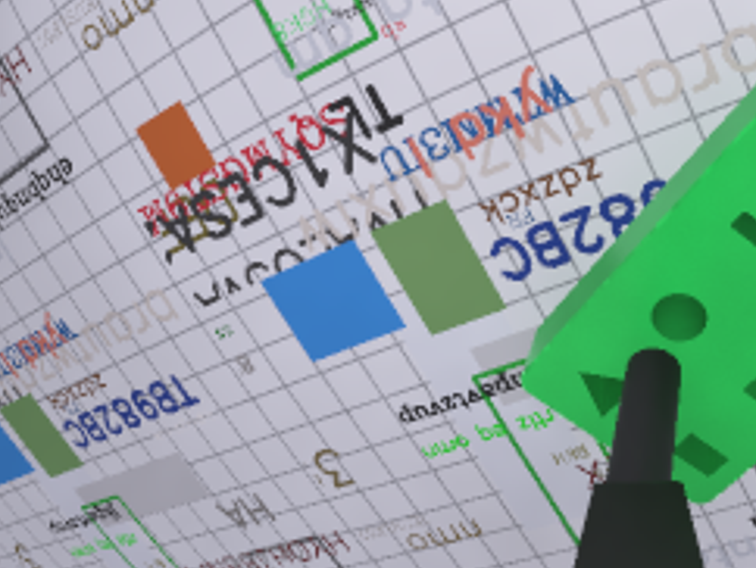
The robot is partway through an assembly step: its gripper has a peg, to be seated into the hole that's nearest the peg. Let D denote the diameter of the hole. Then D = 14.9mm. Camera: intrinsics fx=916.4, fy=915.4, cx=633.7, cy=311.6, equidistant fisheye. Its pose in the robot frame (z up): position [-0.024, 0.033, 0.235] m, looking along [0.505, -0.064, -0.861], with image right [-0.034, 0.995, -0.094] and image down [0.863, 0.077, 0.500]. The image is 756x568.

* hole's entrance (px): x=679, y=317
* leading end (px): x=653, y=371
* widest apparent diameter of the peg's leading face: 55 px
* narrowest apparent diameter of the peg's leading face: 46 px
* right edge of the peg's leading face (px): x=681, y=374
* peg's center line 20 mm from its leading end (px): x=647, y=417
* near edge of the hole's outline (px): x=682, y=293
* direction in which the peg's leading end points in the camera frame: [0.09, -0.50, 0.86]
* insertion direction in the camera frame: [0.09, -0.50, 0.86]
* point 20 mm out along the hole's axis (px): x=674, y=358
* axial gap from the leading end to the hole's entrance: 12.7 mm
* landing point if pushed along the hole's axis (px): x=657, y=345

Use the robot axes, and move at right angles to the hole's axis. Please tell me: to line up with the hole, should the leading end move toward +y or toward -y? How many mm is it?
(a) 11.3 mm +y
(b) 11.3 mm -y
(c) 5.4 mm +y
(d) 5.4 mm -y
c

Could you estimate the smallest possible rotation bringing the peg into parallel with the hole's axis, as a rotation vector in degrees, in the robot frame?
[0, 0, 0]

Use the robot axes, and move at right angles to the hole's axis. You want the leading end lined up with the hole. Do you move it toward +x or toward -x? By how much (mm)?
9.2 mm -x

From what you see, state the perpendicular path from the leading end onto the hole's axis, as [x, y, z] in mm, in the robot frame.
[-9.2, 5.4, 0.0]

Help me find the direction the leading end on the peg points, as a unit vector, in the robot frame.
[0.00, 0.00, -1.00]

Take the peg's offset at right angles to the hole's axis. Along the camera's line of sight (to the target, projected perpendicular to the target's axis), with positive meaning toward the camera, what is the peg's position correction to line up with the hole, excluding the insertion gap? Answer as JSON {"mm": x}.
{"mm": 9.4}

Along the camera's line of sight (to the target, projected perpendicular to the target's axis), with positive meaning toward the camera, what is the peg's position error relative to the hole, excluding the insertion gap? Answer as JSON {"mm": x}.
{"mm": -9.4}
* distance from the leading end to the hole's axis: 10.6 mm
